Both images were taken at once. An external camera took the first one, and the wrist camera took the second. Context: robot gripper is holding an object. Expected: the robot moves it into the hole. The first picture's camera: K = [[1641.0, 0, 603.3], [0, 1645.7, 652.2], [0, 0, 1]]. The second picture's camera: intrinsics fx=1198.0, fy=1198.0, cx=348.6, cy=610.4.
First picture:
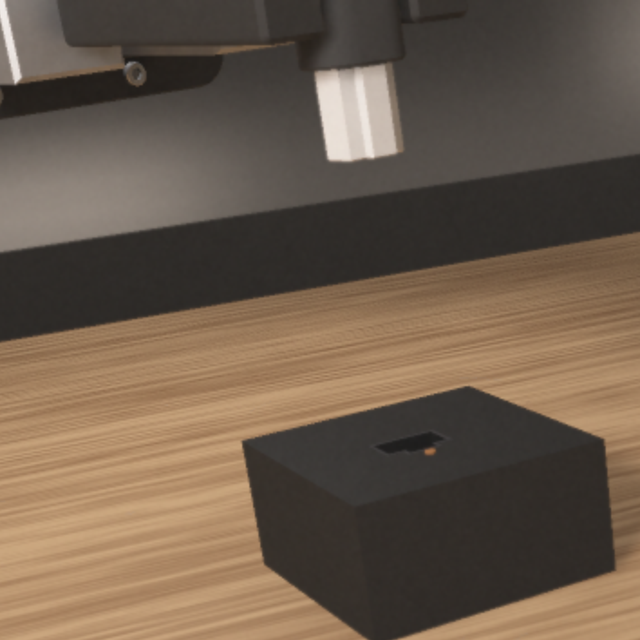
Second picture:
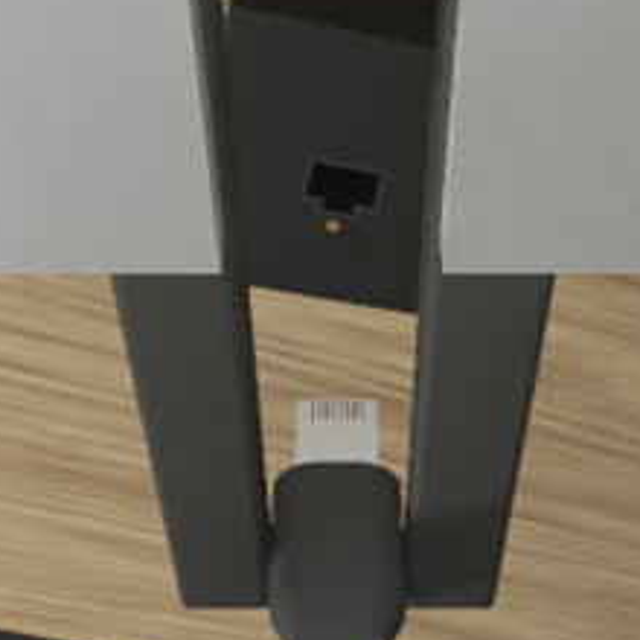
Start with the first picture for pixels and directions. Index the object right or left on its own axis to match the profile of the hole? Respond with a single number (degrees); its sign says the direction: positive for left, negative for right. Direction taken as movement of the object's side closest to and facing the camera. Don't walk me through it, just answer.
13.0
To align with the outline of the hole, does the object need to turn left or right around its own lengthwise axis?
left
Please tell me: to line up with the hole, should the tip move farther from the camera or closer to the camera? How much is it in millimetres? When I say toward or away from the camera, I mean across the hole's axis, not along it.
1 mm farther
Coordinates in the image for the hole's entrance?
(410, 442)
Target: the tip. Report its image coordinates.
(366, 156)
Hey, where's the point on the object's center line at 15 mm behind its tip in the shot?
(352, 65)
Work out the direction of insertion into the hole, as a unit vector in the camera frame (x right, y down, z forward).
[0.08, 0.91, 0.41]
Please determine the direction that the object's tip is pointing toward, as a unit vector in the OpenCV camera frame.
[0.10, 0.91, 0.39]
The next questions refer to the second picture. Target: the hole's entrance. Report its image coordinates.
(343, 185)
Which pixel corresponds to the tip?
(337, 414)
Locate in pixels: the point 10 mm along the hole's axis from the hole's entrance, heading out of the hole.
(343, 224)
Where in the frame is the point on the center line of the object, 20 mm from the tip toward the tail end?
(337, 520)
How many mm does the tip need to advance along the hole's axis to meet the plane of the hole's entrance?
52 mm
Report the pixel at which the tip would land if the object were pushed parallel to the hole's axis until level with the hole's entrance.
(338, 185)
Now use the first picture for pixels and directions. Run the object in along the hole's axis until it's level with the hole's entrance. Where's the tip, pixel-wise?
(406, 444)
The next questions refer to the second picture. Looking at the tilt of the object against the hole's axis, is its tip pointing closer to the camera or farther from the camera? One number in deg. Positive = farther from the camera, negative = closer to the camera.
1.4
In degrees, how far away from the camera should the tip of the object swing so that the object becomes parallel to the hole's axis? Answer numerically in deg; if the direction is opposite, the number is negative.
-1.4
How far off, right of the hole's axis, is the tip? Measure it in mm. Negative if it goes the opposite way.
-1
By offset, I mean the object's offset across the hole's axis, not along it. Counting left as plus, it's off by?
1 mm
